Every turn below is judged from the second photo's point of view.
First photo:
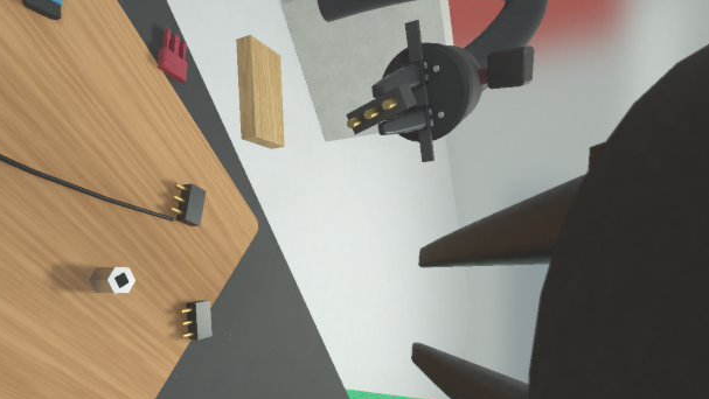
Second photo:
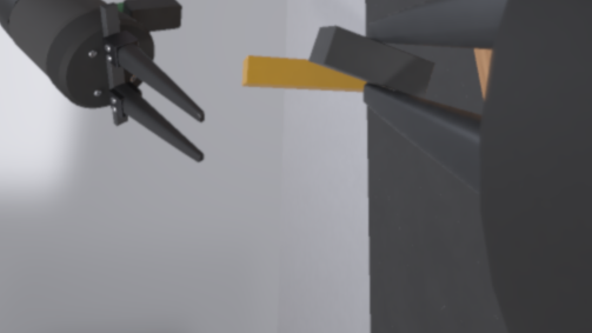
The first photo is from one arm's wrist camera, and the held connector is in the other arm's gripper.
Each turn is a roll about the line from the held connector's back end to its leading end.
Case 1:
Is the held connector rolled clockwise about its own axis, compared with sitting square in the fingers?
yes

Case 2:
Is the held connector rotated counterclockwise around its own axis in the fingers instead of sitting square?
no
